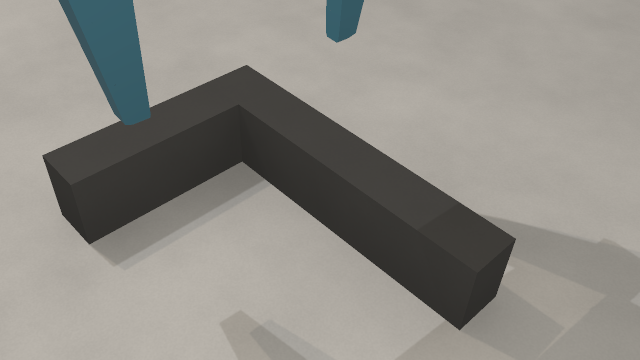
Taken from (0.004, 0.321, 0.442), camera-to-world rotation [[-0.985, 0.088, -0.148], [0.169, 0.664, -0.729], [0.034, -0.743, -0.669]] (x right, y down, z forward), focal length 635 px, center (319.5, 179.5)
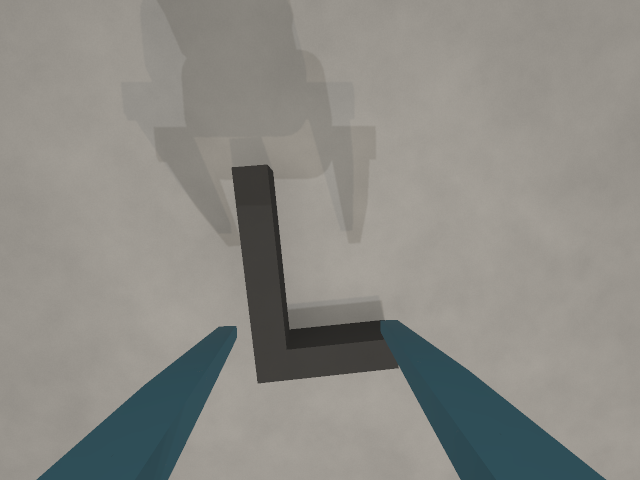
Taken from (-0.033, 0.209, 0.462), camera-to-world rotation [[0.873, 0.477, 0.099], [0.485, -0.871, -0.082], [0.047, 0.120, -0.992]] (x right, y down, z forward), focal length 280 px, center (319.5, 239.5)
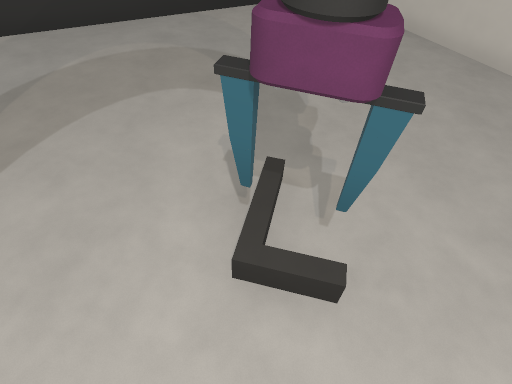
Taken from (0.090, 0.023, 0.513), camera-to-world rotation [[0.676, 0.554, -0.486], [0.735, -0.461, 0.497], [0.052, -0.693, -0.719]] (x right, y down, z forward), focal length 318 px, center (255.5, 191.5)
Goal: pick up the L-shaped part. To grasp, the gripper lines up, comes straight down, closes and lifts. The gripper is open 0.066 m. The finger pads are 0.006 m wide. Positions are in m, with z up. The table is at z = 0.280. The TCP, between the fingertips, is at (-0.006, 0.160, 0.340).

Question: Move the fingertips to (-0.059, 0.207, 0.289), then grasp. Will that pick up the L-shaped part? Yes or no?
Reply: Yes
